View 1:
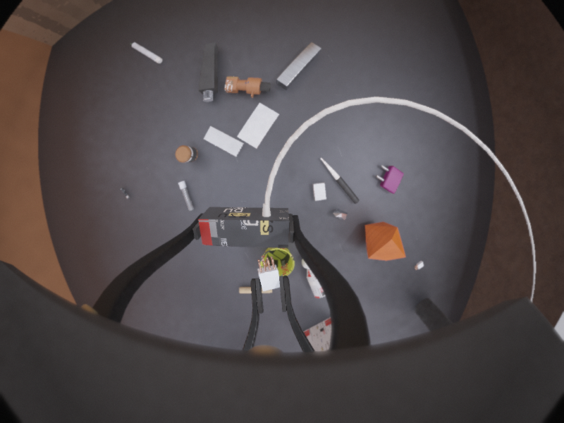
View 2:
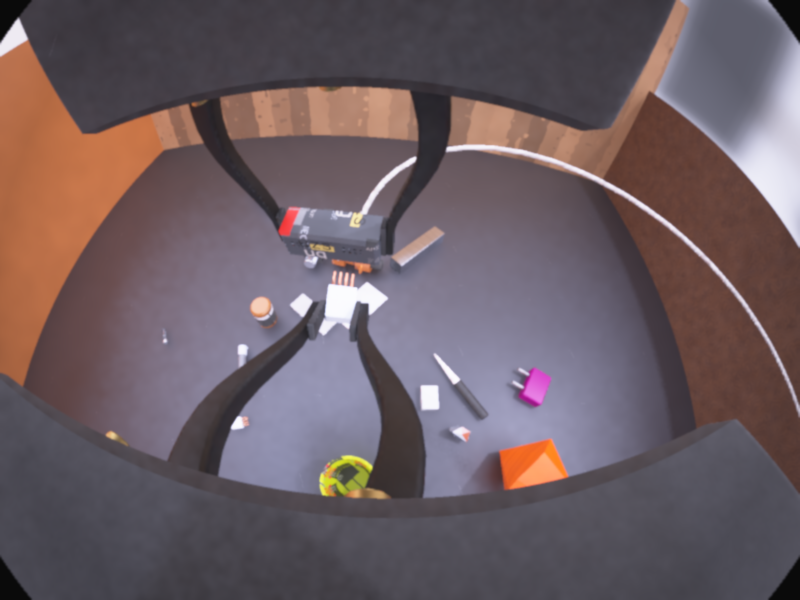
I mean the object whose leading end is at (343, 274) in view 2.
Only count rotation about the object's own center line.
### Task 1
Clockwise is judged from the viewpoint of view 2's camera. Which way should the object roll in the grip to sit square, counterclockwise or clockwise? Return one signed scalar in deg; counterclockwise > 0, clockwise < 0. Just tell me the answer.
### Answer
14
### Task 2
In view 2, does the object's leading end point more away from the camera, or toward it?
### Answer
Away
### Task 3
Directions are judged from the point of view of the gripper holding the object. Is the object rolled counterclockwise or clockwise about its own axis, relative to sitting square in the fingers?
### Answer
Clockwise
